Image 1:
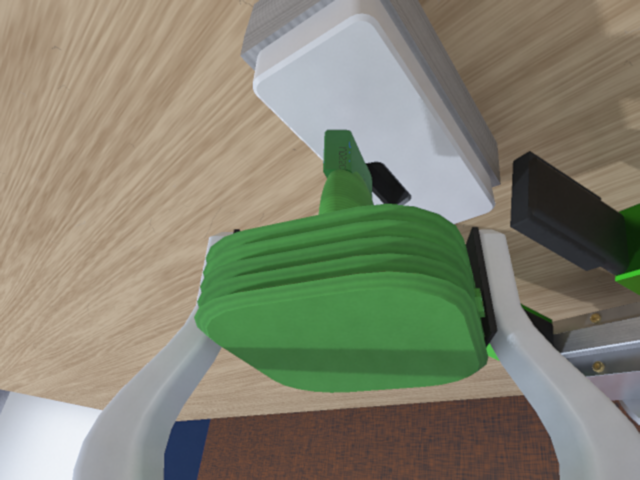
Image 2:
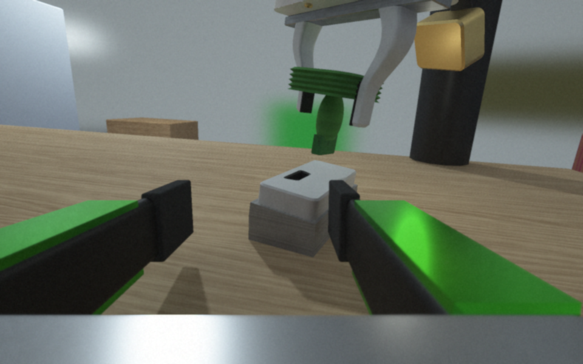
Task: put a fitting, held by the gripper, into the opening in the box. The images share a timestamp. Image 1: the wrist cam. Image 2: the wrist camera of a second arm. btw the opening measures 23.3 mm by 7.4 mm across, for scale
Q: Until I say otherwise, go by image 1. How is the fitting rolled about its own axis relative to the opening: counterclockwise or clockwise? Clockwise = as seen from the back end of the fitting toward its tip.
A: Clockwise
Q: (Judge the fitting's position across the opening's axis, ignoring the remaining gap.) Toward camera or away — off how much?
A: 25 mm toward the camera.
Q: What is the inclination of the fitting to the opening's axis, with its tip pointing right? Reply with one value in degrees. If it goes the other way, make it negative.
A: 0
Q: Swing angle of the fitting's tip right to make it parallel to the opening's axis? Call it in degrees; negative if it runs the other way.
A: 0
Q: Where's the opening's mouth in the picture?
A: [384, 185]
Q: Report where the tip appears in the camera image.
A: [350, 156]
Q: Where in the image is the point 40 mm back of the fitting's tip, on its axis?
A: [351, 306]
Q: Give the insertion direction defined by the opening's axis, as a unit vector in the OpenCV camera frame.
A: [0.03, -0.84, 0.55]
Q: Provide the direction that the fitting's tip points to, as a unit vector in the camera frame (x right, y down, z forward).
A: [0.03, -0.84, 0.55]
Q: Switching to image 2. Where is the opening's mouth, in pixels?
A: [298, 175]
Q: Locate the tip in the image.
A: [323, 153]
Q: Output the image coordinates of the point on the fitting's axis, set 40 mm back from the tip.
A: [335, 90]
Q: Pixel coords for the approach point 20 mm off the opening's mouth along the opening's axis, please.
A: [303, 142]
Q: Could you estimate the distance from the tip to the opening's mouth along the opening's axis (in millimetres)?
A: 11 mm
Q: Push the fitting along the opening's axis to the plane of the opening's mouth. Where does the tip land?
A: [320, 169]
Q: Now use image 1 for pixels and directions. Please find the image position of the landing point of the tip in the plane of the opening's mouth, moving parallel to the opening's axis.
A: [350, 125]
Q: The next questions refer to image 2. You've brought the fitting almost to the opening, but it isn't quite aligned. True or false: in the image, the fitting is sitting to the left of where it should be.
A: False
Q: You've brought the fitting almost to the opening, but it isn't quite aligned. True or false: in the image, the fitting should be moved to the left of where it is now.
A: True
